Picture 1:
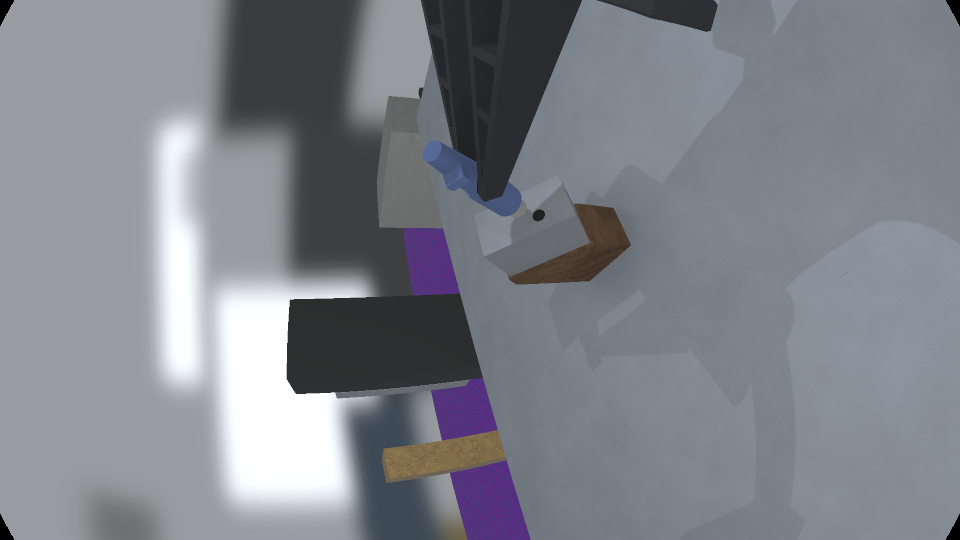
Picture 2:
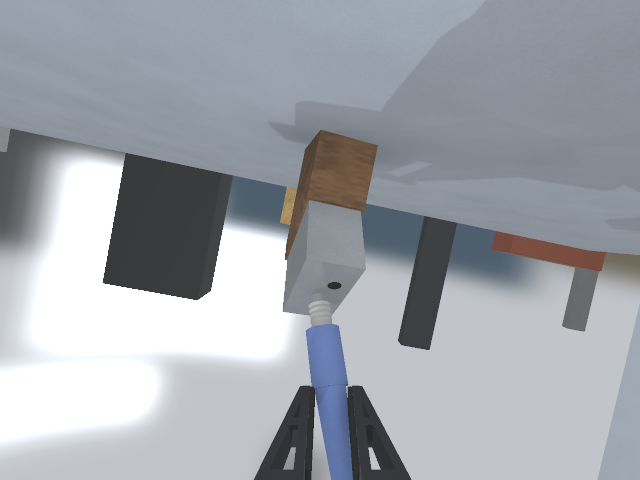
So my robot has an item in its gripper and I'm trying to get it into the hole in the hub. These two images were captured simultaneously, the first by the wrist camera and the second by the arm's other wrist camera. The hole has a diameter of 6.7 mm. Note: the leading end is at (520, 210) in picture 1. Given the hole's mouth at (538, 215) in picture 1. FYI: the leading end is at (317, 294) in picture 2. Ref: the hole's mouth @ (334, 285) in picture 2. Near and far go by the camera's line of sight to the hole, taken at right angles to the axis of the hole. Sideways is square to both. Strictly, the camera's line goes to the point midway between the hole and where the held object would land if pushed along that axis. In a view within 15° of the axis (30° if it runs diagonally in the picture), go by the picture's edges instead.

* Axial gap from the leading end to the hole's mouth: 0.2 cm
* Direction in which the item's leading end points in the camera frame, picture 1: [0.50, 0.13, 0.86]
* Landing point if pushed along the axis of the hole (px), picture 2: (317, 291)
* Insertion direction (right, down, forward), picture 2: [0.00, -0.78, 0.62]
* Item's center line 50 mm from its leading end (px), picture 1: (468, 175)
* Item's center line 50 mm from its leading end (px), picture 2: (333, 412)
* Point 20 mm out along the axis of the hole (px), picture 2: (335, 326)

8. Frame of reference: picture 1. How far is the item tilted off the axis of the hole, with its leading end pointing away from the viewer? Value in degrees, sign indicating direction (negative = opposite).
8

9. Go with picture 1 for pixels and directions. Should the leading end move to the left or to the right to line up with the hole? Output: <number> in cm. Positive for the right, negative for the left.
0.6

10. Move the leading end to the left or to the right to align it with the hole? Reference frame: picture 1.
Right

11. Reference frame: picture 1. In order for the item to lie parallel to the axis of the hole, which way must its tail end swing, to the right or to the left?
Right

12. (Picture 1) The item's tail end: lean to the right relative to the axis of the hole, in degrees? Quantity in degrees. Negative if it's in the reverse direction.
-7
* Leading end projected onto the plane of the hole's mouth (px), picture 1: (522, 212)

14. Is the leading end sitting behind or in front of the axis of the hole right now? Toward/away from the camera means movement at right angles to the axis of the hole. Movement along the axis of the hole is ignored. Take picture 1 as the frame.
Behind

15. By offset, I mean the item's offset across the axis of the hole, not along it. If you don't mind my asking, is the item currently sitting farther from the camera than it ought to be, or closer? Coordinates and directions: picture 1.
farther

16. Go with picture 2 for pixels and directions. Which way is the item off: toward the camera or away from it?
Away from the camera, 5 mm.

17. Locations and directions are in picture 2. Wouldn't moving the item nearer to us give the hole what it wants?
Yes
